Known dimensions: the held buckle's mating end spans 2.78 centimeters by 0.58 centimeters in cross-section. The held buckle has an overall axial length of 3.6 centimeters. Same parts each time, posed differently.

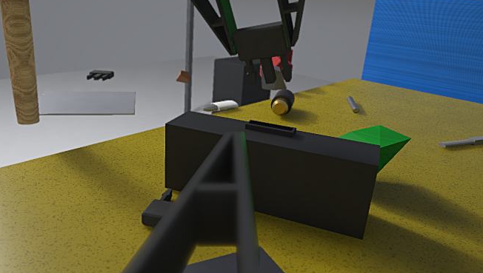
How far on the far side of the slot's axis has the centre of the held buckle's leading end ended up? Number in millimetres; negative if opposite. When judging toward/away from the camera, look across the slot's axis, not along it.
-0.9
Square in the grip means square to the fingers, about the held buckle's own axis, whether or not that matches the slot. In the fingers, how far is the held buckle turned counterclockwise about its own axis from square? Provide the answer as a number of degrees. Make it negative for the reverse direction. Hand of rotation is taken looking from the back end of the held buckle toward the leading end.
0
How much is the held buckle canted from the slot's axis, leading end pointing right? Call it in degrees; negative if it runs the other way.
18
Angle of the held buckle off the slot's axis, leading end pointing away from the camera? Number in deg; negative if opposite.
13
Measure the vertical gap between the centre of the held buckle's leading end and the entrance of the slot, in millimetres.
29.1 mm

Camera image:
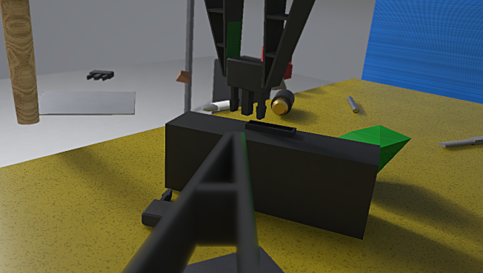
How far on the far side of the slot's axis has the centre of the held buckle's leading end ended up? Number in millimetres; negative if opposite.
3.8
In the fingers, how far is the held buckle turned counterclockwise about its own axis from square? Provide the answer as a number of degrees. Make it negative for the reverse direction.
8
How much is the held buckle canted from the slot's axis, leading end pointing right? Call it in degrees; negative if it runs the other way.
2
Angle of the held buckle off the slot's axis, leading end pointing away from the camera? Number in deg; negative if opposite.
2
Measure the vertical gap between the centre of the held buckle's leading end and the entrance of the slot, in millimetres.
5.0 mm

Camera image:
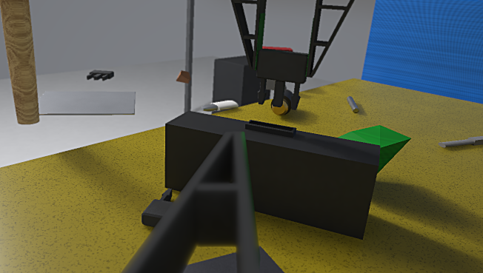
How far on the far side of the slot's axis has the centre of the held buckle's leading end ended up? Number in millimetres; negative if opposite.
8.5
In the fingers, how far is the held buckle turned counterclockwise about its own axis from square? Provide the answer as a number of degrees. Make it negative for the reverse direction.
0
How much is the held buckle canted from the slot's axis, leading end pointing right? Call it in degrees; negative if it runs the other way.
-1
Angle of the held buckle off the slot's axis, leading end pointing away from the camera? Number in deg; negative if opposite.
-1
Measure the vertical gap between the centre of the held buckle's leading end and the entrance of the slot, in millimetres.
11.1 mm

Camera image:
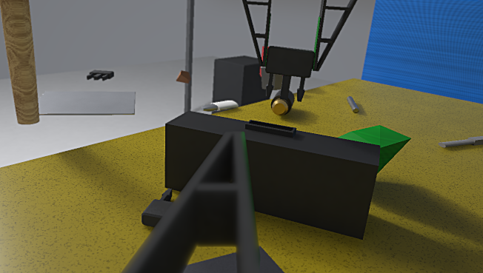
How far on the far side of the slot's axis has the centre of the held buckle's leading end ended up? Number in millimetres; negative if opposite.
34.0
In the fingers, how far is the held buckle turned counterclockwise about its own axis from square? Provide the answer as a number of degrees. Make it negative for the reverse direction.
0
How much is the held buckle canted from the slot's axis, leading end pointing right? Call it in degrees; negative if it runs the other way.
-2
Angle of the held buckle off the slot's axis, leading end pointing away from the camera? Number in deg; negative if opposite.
-2
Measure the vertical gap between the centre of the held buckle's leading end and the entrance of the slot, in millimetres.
9.9 mm

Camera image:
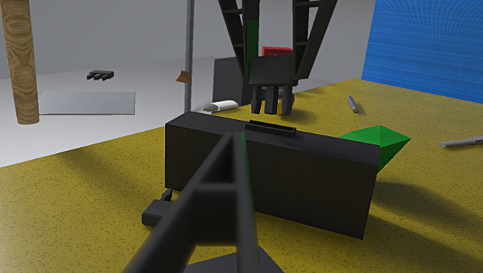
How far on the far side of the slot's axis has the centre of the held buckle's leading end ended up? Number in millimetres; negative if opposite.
-11.4
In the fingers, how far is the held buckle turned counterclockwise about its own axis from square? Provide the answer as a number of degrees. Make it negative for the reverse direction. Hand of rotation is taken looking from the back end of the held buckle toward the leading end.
0
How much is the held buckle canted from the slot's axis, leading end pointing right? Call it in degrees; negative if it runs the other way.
1
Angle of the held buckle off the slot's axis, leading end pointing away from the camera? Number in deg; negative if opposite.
-21
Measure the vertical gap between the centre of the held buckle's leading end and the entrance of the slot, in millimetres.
11.2 mm

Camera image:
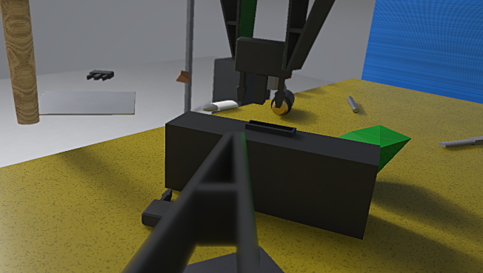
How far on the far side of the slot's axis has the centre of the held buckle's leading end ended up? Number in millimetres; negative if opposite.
-25.5
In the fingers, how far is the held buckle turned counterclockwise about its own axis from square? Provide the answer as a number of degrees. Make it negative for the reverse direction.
25
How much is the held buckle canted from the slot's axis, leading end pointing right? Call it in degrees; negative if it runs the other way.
-1
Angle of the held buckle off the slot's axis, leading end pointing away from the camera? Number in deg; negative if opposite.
3
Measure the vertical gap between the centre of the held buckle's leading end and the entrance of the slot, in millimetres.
21.4 mm

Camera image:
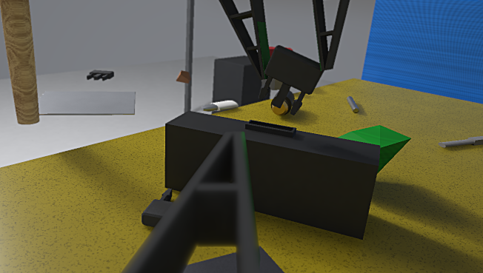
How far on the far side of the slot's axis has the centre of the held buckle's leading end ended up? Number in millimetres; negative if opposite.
1.3
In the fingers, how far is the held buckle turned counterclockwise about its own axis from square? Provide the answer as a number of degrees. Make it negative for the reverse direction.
8
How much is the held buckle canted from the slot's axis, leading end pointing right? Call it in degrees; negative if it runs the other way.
-17
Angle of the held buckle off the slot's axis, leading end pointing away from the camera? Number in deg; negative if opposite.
14
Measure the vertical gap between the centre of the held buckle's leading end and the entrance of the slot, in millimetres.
13.7 mm
